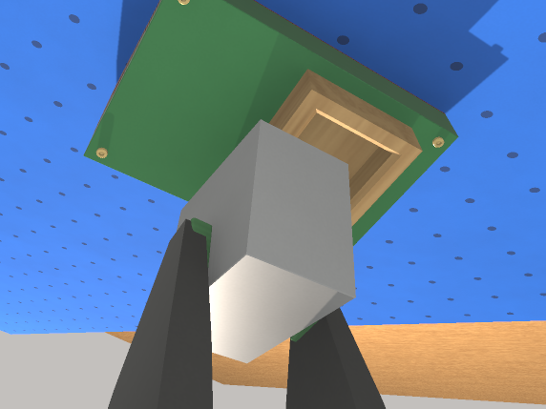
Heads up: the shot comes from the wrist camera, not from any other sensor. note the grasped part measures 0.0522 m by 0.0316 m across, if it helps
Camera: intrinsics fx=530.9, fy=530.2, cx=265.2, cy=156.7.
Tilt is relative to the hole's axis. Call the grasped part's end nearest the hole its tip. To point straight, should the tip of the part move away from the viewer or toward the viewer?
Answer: away
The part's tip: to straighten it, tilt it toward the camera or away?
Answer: Away, by 11°.
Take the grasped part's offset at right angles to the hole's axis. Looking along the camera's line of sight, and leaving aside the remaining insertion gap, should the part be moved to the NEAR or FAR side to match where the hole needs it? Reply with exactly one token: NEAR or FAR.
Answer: FAR
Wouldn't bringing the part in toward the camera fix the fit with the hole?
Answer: No
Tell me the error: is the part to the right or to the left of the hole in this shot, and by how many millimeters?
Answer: To the left, 18.1 millimeters
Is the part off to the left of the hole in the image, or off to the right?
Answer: It's off to the left.
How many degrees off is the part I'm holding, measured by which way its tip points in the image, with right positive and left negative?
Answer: 6°
